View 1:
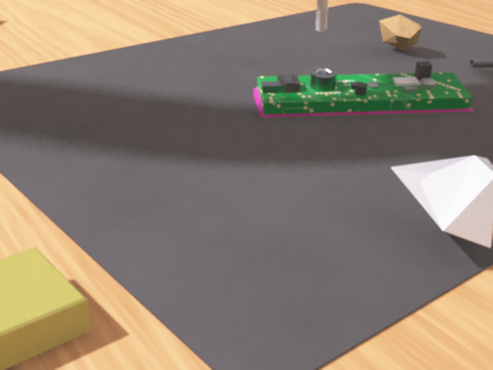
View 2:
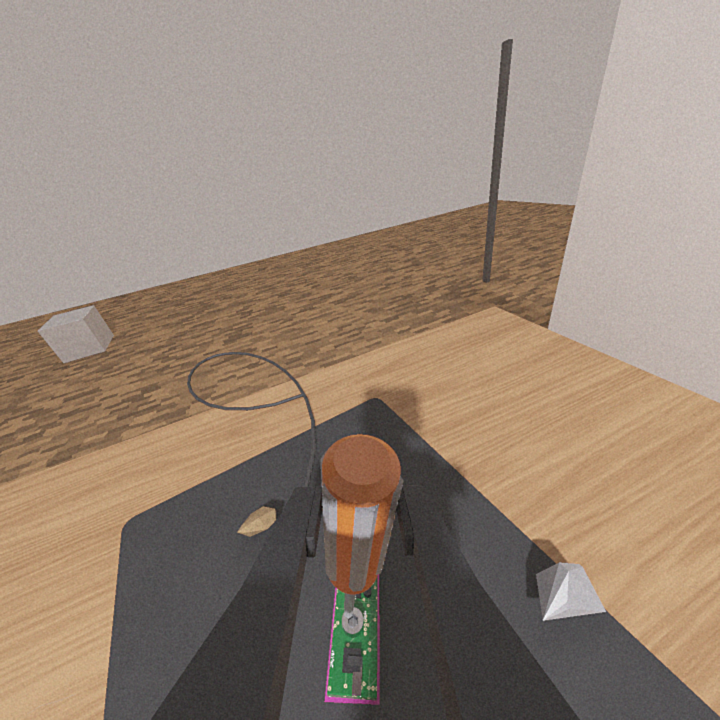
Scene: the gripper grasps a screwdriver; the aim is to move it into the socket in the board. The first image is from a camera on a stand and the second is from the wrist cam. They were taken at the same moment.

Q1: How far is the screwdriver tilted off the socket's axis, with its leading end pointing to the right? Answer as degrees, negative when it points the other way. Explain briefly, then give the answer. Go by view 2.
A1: Leading end at (348, 612)
50 mm back along its center line: (351, 576)
If it were straight, that would be at (345, 569)
The difference has a component of 5.8 px to the right
At about 2.38 px/mm, that's 5.8 / 2.38 = 2.4 mm
Its back end leans asin(2.4 / 50) = 3° that way, so its leading end points to the left
Answer: -3
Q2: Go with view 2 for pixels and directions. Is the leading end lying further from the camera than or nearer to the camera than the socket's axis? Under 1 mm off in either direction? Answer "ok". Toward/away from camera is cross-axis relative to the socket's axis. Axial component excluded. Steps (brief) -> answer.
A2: View 2: leading end at (348, 612), socket at (352, 620)
View 1: leading end at (321, 29), socket at (323, 71)
Let g be the gap along the axis, d the offset away from view 2's camera, and s the offset to the right in view 2
s ≈ -2.0 mm
In view 2 it looks 3.1 mm out along the axis: 0.28 g + 0.96 d + 0.02 s = 3.1
In view 1 it looks 17.7 mm out along the axis: 0.9 g + 0.16 d - 0.4 s = 17.7
Solving: g = 19.2 mm, d = -2.3 mm
Answer: Nearer
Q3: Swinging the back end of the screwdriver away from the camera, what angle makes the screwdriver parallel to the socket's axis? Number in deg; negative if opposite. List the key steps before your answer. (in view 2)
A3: If it were straight, the screwdriver would be seen about 17° from end-on
It's seen about 14° from end-on
Its back end leans 17 - 14 = 3° nearer to the camera, so its leading end points further from the camera
Answer: 3
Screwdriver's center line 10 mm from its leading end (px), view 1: (322, 8)
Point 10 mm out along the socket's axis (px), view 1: (325, 51)
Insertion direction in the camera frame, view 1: [-0.02, 0.82, 0.57]
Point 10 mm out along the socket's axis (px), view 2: (352, 613)
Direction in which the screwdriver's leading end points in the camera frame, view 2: [-0.04, 0.79, 0.61]
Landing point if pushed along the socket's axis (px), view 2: (349, 625)
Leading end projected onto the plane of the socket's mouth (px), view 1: (317, 70)
